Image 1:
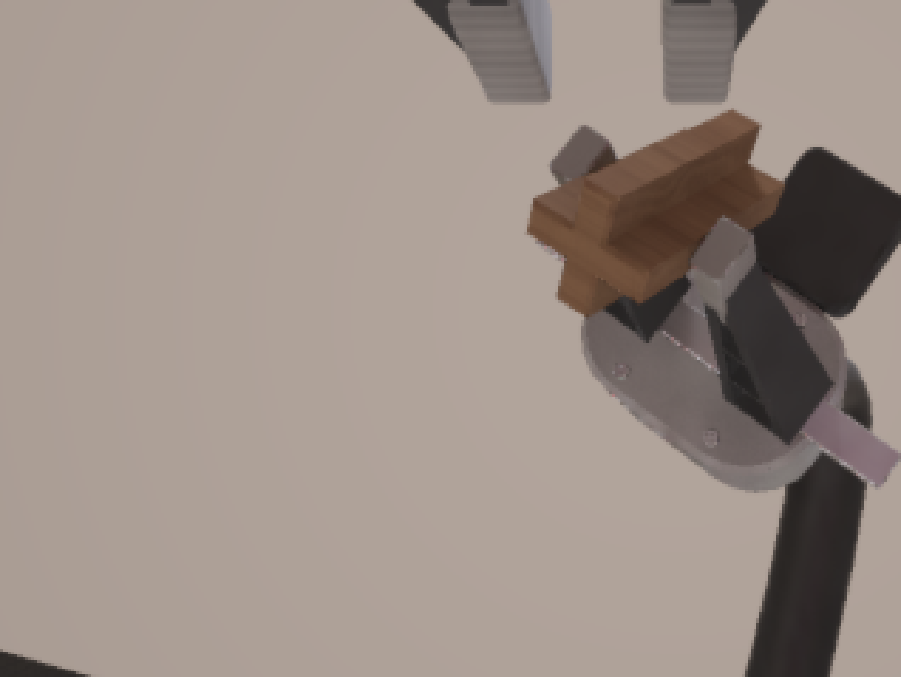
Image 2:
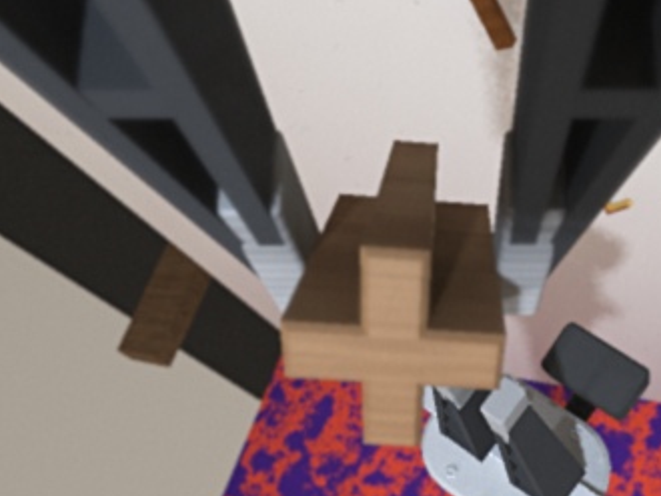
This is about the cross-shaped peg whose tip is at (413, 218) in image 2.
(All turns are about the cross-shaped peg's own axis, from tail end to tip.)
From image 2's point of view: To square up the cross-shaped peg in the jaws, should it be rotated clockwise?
No

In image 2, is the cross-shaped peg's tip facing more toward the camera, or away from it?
Away

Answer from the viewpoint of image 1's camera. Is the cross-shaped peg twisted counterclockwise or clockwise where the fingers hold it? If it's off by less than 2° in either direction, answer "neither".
Counterclockwise

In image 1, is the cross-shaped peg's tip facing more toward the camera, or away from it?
Toward

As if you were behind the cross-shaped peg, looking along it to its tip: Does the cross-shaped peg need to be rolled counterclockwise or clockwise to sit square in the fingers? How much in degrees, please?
Counterclockwise, 4°
